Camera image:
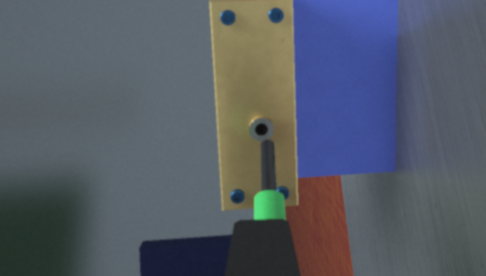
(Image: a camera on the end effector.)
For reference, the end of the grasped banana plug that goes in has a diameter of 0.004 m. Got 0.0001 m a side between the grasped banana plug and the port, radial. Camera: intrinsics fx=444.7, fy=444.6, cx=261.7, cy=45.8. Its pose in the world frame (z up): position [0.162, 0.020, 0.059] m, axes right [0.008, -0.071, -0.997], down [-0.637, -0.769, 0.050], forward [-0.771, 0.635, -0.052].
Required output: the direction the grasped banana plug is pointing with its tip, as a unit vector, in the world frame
[-0.19, 0.98, -0.05]
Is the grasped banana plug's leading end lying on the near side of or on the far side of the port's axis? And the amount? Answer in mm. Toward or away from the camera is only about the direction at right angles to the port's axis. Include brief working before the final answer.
Tip at [267, 142], port at [261, 129]
Gap along the axis ≈ 14.6 mm
Pushed straight in, it lands at [263, 124]
Its miss has a component of 4.4 px to the near side
Scale that way ≈ 2.96 px/mm
Offset = 4.4 / 2.96 = 1.5 mm
=> near side, 1.5 mm
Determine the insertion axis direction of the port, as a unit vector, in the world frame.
[-0.64, 0.77, 0.00]
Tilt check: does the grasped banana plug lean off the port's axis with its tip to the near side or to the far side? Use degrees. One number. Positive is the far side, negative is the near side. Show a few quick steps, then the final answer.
If it were straight, the grasped banana plug would be seen about 23° from end-on
It's seen about 51° from end-on
Its back end leans 51 - 23 = 28° to the far side, so its tip points to the near side
=> -28
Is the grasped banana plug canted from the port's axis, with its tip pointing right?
yes
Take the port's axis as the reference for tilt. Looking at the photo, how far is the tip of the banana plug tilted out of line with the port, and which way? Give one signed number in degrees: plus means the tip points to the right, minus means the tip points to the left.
6°
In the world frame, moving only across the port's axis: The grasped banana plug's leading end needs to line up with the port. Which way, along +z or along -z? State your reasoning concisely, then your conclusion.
Move right ≈ -1.0 mm, along [0.09, 0.08, -0.99]
Move to the far side ≈ 1.5 mm, along [-0.76, -0.64, -0.12]
z: -1.0 × -0.99 + 1.5 × -0.12 = 0.8 mm
=> +z
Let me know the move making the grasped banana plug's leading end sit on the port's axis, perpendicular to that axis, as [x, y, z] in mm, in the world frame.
[-1.2, -1.0, 0.8]
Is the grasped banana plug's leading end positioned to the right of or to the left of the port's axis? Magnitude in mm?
right, 1.0 mm
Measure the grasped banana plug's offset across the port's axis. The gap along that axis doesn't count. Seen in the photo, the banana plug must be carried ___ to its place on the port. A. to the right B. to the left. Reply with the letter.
B
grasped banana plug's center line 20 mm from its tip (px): [269, 205]
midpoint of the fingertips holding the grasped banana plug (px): [261, 231]
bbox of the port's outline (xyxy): [254, 123, 267, 135]
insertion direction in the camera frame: [-0.06, -0.18, 0.98]
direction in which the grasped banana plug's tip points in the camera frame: [-0.02, -0.63, 0.77]
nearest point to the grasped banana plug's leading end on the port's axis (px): [264, 147]
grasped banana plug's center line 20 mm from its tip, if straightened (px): [273, 174]
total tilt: 29 deg
